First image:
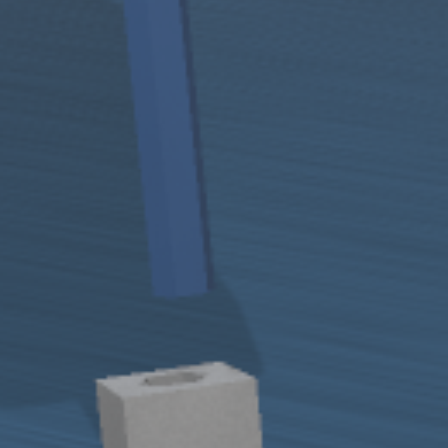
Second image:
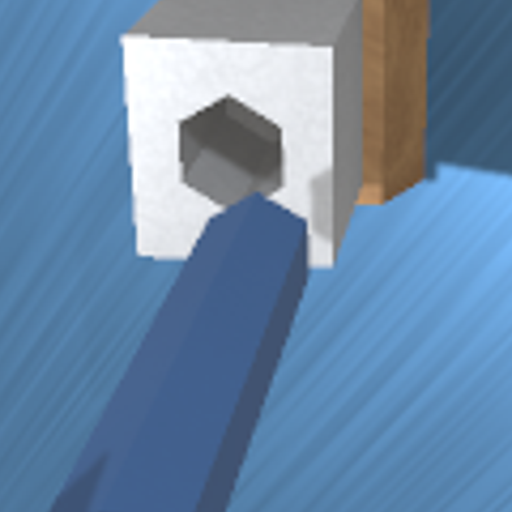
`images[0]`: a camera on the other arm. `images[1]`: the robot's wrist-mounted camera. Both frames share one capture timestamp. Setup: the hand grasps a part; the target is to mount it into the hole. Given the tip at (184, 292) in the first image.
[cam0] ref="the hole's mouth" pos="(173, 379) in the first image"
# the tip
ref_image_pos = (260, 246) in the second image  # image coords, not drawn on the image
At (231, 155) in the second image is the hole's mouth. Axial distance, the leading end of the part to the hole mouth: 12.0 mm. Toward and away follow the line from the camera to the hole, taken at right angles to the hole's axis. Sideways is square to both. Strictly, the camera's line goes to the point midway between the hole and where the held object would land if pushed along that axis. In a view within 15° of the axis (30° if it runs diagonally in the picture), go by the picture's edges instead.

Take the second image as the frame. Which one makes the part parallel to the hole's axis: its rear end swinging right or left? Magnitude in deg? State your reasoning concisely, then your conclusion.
Tip at (260, 246)
30 mm back along its center line: (195, 391)
If it were straight, that would be at (191, 388)
The difference has a component of 4.6 px right
At about 14.49 px/mm, that's 4.6 / 14.49 = 0.3 mm
Its rear end leans asin(0.3 / 30) = 1° that way, so its tip points left
So: left, 1°
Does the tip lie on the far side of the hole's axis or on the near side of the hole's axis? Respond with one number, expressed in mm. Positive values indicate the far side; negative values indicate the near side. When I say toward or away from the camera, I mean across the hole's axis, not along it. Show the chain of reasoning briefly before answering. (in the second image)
The second image: tip at (260, 246), hole at (231, 155)
The first image: tip at (184, 292), hole at (173, 379)
Let g be the gap along the axis, d the offset away from the second image's camera, and s the offset to the right in the second image
s ≈ 5.9 mm
In the second image it looks 5.1 mm out along the axis: 0.33 g + 0.94 d - 0.05 s = 5.1
In the first image it looks 12.8 mm out along the axis: 0.99 g - 0.05 d + 0.16 s = 12.8
Solving: g = 12.1 mm, d = 1.5 mm
So: 1.5
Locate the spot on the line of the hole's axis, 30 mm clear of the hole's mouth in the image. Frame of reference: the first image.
(152, 178)
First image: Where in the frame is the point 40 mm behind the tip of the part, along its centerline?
(157, 24)
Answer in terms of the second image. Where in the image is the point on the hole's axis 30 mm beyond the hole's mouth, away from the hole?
(161, 269)
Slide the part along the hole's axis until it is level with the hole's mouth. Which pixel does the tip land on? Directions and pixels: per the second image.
(281, 203)
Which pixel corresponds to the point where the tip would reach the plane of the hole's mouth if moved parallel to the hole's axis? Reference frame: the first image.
(192, 371)
